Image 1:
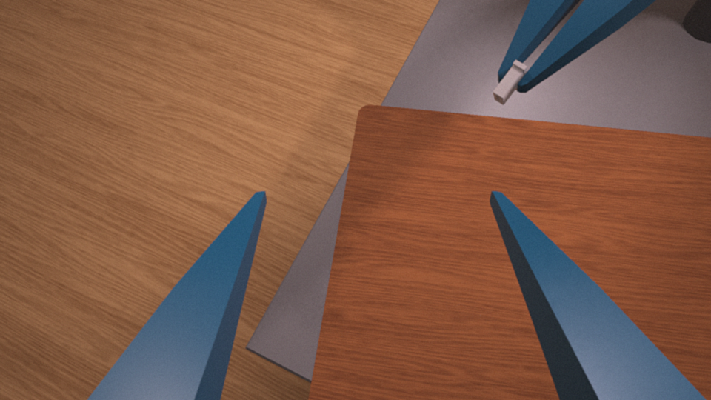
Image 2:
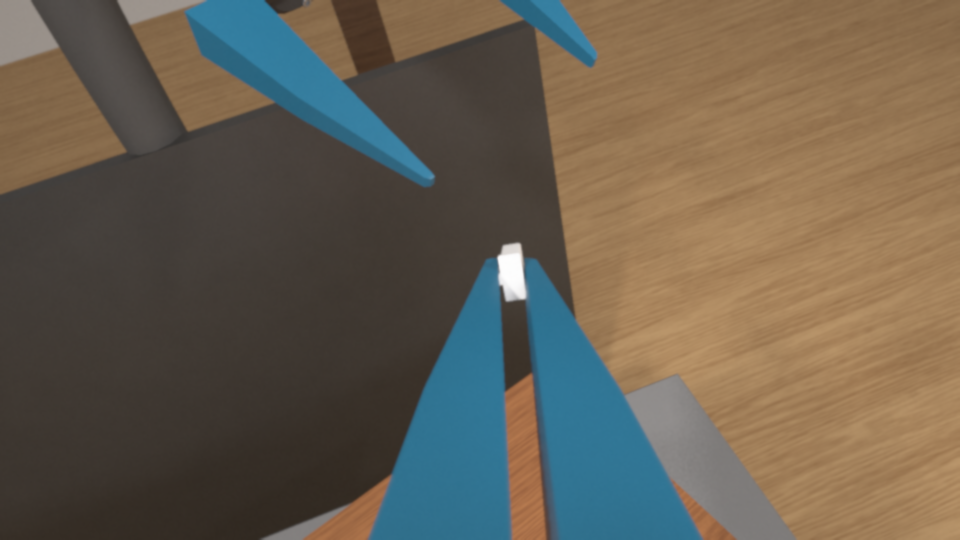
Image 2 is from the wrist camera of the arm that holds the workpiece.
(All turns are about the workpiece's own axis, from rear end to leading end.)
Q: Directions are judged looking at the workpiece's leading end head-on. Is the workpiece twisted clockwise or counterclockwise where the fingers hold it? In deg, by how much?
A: 10.3° clockwise
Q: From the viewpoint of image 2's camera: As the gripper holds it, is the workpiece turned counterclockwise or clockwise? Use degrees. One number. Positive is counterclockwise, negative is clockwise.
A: 10.3
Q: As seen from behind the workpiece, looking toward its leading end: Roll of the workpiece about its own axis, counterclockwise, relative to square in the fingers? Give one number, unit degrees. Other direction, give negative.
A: 10.3
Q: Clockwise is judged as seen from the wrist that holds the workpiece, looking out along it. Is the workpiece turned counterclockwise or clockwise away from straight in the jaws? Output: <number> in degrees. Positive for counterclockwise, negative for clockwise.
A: 10.3
